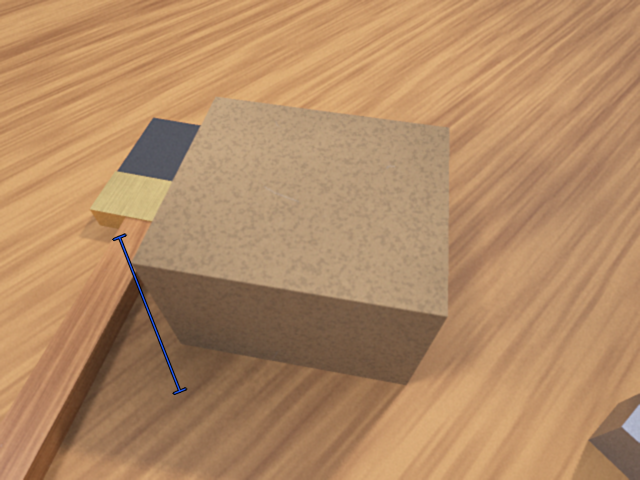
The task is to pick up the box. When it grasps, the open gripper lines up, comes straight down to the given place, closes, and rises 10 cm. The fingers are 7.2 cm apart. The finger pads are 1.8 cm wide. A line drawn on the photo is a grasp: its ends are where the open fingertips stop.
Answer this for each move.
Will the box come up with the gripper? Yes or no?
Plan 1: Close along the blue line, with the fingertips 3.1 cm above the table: No
